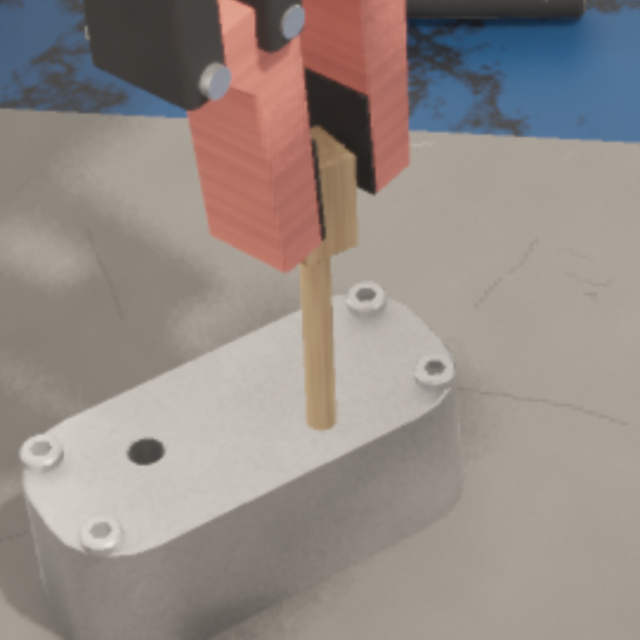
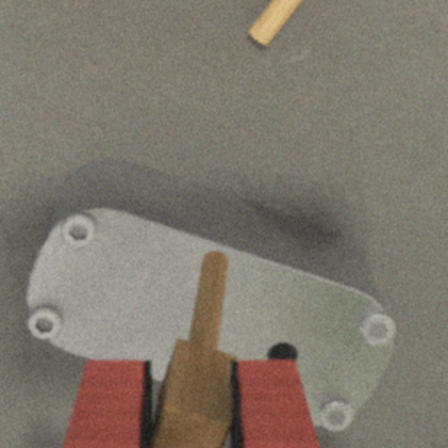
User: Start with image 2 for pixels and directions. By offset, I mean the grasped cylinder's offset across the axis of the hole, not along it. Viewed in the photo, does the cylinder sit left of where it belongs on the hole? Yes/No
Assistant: Yes
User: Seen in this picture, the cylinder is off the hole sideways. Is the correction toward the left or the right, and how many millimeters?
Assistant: Toward the right, 10 mm
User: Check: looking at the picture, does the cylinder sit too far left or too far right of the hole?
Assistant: Too far left
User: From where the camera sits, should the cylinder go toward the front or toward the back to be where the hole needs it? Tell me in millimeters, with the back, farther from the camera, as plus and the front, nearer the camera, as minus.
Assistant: +26 mm
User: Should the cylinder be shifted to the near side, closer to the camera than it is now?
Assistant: No
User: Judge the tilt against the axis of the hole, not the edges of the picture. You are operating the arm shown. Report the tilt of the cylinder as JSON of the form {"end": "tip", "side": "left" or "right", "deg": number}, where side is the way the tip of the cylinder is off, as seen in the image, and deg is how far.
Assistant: {"end": "tip", "side": "right", "deg": 5.3}
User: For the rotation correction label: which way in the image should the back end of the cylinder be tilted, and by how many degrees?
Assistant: Right, 5.3°
